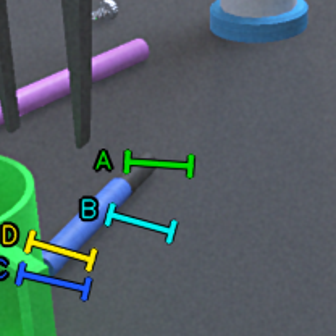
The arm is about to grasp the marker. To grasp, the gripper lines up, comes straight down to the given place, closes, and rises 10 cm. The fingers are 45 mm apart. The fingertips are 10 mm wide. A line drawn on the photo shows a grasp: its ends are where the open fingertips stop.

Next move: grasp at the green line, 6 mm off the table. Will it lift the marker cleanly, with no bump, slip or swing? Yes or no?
No
